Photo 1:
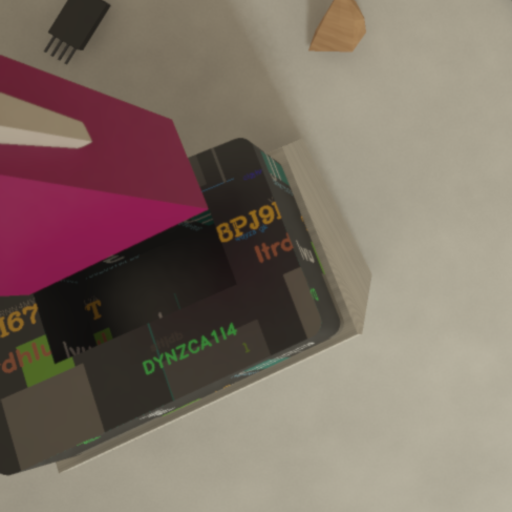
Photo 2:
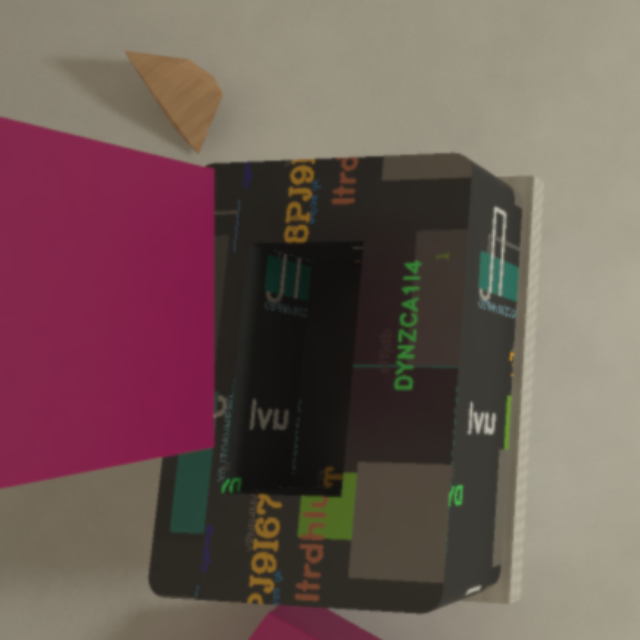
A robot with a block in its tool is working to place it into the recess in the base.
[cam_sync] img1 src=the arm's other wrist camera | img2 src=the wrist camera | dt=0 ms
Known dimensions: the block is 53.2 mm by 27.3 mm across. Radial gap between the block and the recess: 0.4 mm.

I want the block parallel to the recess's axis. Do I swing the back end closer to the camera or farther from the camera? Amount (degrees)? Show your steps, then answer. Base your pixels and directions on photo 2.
If it were straight, the block would be seen about 48° from end-on
It's seen about 44° from end-on
Its back end leans 48 - 44 = 4° closer to the camera, so its leading end points farther from the camera
Answer: 4° farther

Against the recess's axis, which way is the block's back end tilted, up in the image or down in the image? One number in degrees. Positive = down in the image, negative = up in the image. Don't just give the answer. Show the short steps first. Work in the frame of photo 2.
Leading end at x=150, y=308
20 mm back along its center line: x=47, y=305
If it were straight, that would be at x=43, y=289
The difference has a component of 15.2 px down in the image
At about 5.98 px/mm, that's 15.2 / 5.98 = 2.5 mm
Its back end leans asin(2.5 / 20) = 7° that way, so its leading end points up in the image
Answer: +7

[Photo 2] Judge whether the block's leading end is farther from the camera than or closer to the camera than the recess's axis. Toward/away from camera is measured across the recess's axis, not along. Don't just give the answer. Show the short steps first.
Photo 2: leading end at x=150, y=308, recess at x=293, y=365
Photo 1: leading end at x=102, y=206, recess at x=133, y=280
Let g be the gap along the axis, d the offset away from photo 2's camera, and s the offset downward in photo 2
s ≈ -7.4 mm
In photo 2 it looks 25.5 mm out along the axis: 0.64 g + 0.77 d + 0.02 s = 25.5
In photo 1 it looks -18.3 mm across the axis (down is positive): -0.9 d + 0.43 s = -18.3
Solving: g = 19.9 mm, d = 16.8 mm
Answer: farther
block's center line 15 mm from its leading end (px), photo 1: x=52, y=199
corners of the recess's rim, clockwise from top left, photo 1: x=27, y=275, x=206, y=201, x=237, y=284, x=54, y=364
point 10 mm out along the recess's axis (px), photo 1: x=110, y=276
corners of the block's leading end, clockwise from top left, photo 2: x=87, y=172, x=215, y=169, x=215, y=446, x=87, y=444
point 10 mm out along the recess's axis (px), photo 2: x=257, y=361
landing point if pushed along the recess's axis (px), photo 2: x=233, y=322
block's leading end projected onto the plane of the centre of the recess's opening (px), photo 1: x=148, y=220
